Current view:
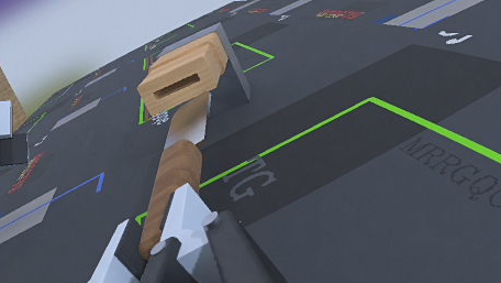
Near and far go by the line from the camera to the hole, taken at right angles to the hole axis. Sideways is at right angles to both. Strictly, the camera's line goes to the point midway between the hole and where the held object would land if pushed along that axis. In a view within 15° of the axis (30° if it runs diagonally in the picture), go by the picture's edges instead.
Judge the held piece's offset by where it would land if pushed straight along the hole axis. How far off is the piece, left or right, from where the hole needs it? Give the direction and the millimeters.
11.0 mm right
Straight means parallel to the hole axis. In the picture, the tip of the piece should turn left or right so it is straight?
right
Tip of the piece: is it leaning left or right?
Left.
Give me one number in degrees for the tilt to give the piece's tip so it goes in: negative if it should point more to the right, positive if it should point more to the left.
-4.8°
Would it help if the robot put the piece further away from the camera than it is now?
No
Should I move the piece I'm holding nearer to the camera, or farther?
I should move it nearer.
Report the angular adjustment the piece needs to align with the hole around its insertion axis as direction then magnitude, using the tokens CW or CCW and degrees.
CW 9.9
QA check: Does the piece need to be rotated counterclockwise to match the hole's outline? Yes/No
No
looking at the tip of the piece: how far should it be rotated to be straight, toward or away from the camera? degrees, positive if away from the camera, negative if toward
+3.1°
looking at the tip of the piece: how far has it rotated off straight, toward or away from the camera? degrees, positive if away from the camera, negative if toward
-3.1°
